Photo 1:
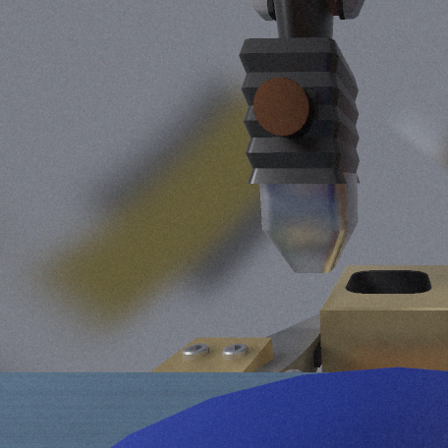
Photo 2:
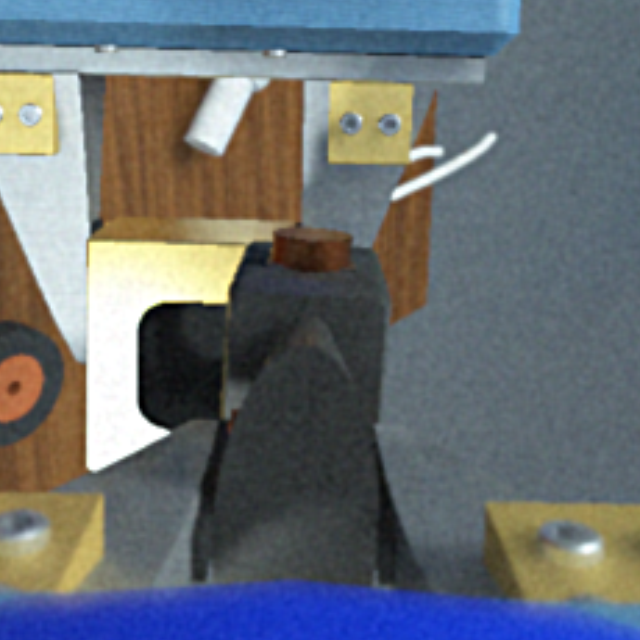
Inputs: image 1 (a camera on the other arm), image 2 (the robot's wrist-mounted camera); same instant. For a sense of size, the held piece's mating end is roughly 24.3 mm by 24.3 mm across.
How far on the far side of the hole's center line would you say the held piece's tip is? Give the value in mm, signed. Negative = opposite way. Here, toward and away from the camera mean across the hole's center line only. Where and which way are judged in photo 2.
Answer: -19.7
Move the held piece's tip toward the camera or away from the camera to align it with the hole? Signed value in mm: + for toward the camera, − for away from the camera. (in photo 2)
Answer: -19.7
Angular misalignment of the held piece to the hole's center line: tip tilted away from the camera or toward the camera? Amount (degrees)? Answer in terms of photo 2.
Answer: 0 deg
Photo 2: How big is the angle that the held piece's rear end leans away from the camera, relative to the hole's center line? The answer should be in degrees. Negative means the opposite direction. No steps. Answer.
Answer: 0
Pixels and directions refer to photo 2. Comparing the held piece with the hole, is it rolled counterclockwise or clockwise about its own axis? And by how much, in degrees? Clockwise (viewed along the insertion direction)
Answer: Clockwise, 2 deg
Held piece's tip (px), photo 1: [315, 268]
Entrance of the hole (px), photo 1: [389, 280]
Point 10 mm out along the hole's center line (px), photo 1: [389, 252]
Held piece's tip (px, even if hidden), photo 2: [307, 309]
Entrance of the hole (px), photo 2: [202, 367]
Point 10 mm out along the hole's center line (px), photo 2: [196, 382]
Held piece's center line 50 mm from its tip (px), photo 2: [303, 389]
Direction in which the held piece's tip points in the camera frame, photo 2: [0.00, -0.12, 0.99]
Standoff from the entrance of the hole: 8.3 mm
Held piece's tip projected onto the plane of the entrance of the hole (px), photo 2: [308, 300]
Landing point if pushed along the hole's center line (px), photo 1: [316, 294]
